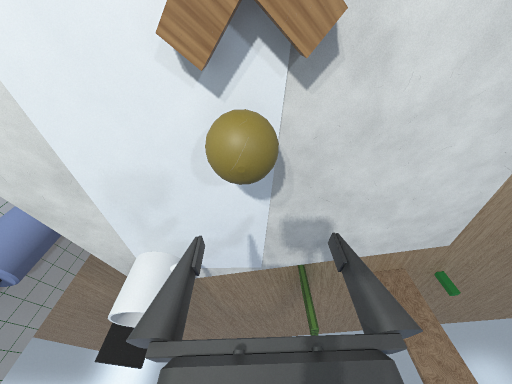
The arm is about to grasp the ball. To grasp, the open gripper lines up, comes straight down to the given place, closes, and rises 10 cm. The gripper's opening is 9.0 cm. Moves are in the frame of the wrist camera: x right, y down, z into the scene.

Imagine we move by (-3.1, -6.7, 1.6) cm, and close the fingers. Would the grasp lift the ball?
Yes

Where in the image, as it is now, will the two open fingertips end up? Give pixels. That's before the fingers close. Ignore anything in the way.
(170, 151) and (283, 149)

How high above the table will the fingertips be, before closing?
3.0 cm
